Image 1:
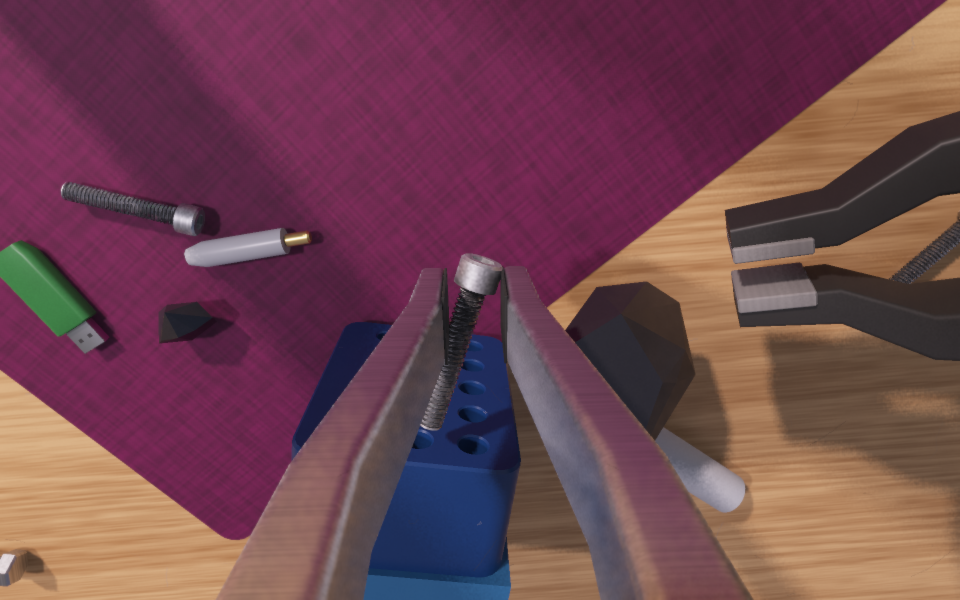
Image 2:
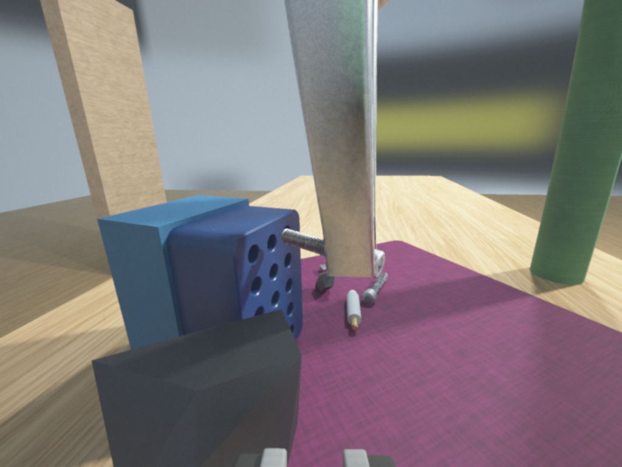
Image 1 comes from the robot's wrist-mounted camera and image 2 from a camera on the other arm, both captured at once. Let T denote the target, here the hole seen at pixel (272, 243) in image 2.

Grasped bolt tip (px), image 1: (429, 424)
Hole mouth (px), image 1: (417, 438)
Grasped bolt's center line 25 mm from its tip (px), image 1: (453, 350)
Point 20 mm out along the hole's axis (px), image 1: (423, 383)
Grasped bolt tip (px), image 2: (285, 235)
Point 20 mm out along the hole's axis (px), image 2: (304, 247)
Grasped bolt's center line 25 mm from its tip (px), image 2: (325, 248)
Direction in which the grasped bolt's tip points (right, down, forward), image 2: [-0.84, -0.24, 0.49]
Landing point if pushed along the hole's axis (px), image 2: (268, 233)
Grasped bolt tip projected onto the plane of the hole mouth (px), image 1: (425, 452)
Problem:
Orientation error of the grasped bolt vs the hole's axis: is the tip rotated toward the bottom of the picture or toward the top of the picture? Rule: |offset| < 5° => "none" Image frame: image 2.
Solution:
Up
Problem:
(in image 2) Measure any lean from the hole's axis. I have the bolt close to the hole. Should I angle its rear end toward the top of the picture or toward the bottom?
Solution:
Top
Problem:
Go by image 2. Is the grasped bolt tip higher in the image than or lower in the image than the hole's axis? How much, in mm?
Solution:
Higher, 4.9 mm
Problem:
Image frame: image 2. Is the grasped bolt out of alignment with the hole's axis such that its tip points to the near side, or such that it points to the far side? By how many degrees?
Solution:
Far side, 8°
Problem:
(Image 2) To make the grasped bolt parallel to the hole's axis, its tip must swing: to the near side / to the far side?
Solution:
Near side
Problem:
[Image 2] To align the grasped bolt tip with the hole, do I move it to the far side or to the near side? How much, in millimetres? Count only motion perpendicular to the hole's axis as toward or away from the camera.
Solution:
Far side, 5.3 mm
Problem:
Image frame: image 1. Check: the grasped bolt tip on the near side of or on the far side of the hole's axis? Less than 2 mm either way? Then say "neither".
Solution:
Near side
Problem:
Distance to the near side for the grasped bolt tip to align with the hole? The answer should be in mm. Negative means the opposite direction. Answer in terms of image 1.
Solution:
-6.5
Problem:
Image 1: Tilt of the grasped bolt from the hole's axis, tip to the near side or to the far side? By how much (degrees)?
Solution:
Near side, 5°
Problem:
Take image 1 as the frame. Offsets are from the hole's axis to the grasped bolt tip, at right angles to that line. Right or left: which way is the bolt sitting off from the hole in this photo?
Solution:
right
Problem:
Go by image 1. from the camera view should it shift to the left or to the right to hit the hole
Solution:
to the left
